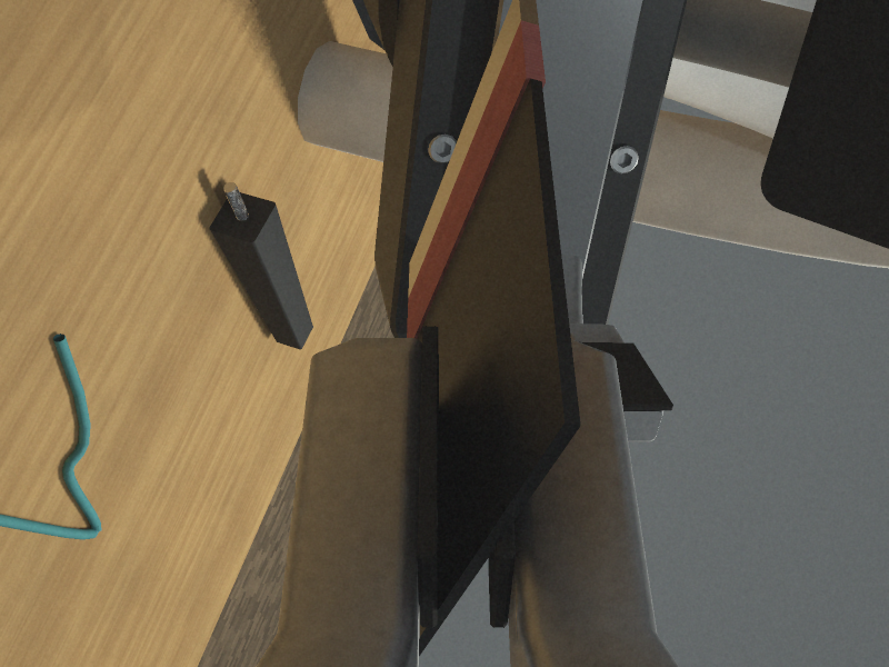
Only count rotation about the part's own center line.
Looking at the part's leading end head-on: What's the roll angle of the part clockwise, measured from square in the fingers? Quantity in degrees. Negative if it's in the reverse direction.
-17
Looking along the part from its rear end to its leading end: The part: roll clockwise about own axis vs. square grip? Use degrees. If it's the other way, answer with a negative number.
17
